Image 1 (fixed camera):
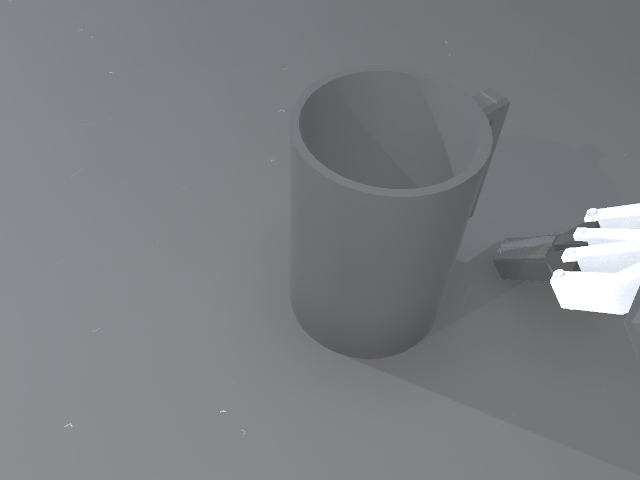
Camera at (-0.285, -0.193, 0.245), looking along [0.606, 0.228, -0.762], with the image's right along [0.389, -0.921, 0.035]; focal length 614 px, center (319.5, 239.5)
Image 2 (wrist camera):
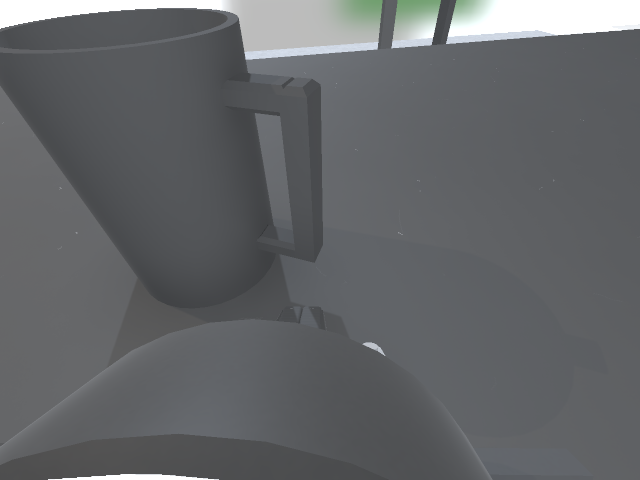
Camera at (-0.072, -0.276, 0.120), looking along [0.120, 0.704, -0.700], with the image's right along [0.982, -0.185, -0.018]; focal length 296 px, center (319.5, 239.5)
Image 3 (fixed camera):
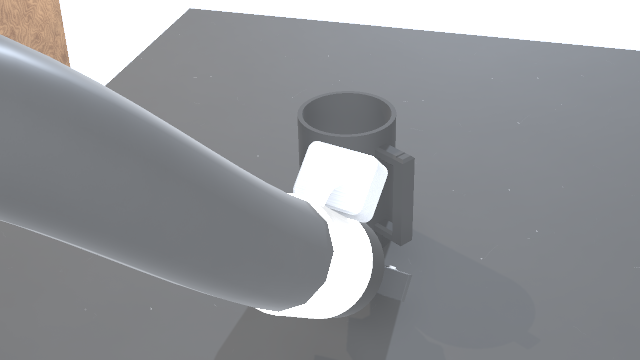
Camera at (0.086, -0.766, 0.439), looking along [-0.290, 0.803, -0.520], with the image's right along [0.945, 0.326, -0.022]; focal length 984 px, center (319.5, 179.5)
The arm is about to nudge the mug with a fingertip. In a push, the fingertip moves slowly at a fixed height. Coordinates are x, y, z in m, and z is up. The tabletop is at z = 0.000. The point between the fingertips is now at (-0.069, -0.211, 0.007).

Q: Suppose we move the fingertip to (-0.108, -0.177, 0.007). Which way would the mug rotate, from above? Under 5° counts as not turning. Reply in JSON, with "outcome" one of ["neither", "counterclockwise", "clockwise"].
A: {"outcome": "clockwise"}

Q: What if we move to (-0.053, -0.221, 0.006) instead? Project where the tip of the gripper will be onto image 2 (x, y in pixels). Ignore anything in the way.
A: (344, 340)
